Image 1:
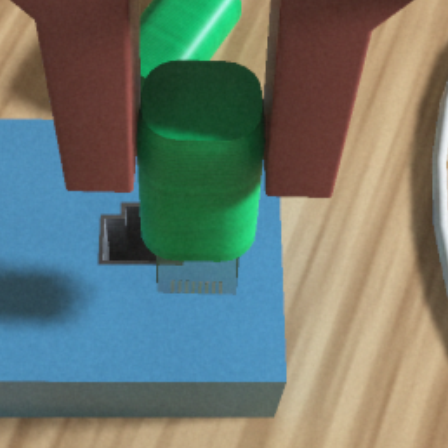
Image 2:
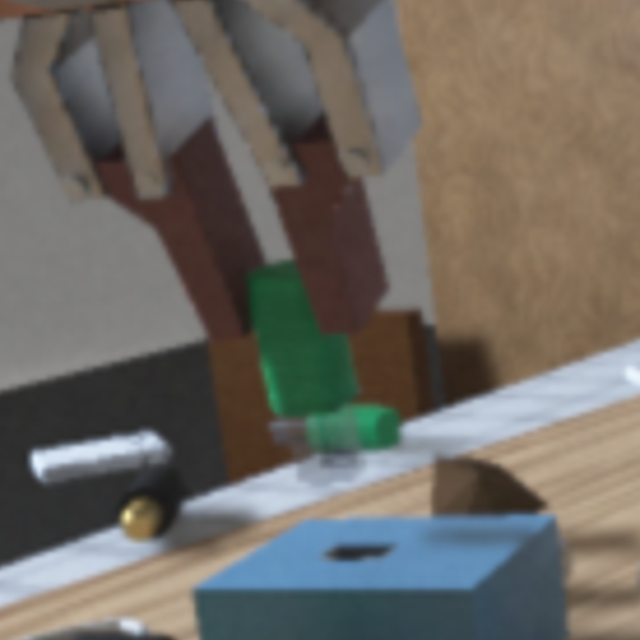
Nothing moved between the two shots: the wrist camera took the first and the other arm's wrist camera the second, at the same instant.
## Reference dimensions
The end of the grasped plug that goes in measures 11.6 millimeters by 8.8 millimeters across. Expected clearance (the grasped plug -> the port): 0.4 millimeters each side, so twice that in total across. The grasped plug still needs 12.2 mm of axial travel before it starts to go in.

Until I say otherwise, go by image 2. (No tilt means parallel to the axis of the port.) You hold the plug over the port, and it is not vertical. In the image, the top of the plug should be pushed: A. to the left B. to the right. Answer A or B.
B
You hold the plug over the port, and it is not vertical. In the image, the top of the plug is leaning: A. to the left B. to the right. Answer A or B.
A
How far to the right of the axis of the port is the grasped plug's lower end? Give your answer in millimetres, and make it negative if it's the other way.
-3.1
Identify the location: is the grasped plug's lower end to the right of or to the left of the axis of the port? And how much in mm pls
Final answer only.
Left, 3.1 mm
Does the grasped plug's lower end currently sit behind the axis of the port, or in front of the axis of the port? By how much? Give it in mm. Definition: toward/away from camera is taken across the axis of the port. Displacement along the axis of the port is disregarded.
Behind, 13.3 mm
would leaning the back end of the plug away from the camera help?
yes
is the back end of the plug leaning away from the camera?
no
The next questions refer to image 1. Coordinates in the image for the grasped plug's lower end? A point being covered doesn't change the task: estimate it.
[197, 274]
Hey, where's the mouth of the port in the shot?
[141, 239]
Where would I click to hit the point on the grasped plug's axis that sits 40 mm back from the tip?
[201, 109]
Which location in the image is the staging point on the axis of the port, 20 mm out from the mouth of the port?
[137, 189]
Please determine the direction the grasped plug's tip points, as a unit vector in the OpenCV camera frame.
[-0.03, 0.62, 0.78]
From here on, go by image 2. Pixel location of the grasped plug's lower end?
[332, 475]
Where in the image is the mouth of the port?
[359, 551]
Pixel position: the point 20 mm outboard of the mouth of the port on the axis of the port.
[345, 447]
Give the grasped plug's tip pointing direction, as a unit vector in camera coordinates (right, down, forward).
[0.15, 0.93, 0.34]
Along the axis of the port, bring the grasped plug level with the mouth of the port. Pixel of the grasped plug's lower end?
[340, 536]
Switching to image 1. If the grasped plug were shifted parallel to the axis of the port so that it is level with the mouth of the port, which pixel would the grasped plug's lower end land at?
[195, 300]
